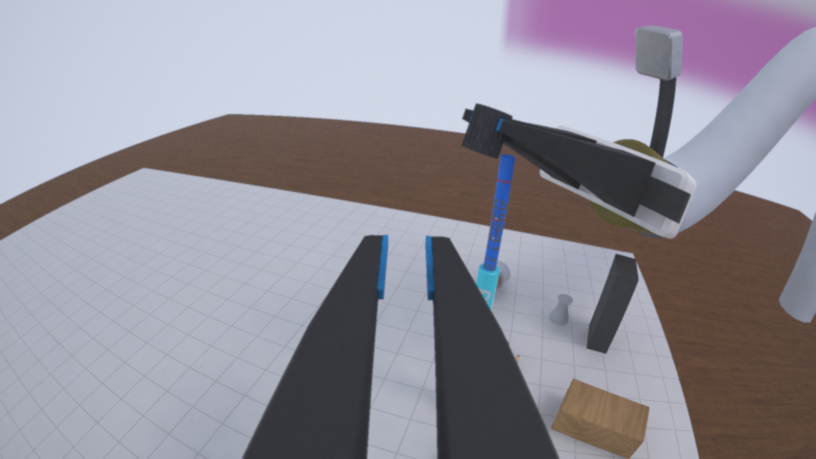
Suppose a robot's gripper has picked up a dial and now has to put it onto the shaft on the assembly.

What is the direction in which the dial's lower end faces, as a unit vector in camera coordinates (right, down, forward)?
[-0.31, 0.90, 0.30]

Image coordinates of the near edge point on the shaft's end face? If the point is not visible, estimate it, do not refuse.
(507, 158)

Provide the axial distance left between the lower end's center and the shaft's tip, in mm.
3

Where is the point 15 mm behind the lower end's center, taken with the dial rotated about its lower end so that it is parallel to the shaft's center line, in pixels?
(483, 119)

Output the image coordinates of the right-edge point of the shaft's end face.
(515, 157)

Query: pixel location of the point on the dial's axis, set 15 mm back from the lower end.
(490, 121)

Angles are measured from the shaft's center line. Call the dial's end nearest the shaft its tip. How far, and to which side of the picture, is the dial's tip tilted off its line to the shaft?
12.3° to the left

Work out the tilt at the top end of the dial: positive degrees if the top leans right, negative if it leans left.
+12.3°

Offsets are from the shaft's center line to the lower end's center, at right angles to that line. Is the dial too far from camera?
No

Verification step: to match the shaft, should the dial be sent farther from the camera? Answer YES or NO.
YES

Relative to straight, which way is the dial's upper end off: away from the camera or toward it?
Its upper end is off away from the camera.

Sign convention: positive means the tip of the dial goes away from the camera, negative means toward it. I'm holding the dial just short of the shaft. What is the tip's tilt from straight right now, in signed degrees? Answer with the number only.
-12.0

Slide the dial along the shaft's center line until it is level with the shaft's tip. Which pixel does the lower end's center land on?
(478, 158)

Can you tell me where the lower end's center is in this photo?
(479, 152)

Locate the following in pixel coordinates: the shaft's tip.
(507, 156)
